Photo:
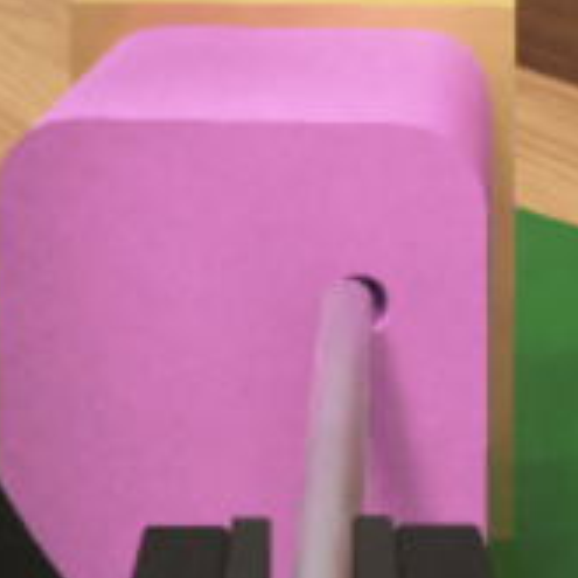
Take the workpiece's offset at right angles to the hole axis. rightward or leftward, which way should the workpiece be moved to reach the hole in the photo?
rightward
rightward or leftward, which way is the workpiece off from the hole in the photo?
leftward
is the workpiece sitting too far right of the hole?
no
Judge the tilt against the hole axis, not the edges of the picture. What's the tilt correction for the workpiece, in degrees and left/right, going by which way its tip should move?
3° right
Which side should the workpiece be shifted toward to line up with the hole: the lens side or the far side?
the far side
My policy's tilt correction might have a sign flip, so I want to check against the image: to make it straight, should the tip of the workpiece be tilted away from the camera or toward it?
The tip should be tilted away from the camera.
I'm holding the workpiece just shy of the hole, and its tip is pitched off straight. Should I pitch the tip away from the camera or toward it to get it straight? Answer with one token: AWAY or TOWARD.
AWAY
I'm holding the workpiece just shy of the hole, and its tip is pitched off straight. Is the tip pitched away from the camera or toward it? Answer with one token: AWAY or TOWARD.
TOWARD
